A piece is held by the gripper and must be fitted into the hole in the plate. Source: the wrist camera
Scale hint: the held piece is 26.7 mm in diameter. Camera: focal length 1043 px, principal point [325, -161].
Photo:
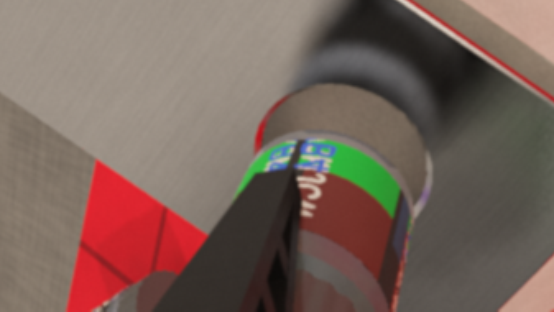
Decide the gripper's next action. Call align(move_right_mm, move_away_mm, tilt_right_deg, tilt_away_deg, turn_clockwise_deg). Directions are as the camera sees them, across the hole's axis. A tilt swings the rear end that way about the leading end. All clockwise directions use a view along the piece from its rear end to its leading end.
align(0.0, 0.4, 0, 0, 0)
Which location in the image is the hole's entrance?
[341, 164]
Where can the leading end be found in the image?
[330, 196]
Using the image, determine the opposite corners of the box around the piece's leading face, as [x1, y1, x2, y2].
[260, 133, 402, 257]
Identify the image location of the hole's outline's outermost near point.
[364, 95]
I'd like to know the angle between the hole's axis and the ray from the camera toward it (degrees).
37
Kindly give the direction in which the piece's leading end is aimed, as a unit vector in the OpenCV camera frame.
[0.22, -0.31, 0.93]
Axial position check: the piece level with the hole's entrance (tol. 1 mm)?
no
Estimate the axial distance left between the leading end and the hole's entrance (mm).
9
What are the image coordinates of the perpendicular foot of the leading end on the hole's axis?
[329, 198]
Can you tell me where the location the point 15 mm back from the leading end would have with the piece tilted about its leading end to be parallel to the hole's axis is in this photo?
[307, 263]
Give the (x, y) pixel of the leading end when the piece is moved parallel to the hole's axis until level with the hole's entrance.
[342, 162]
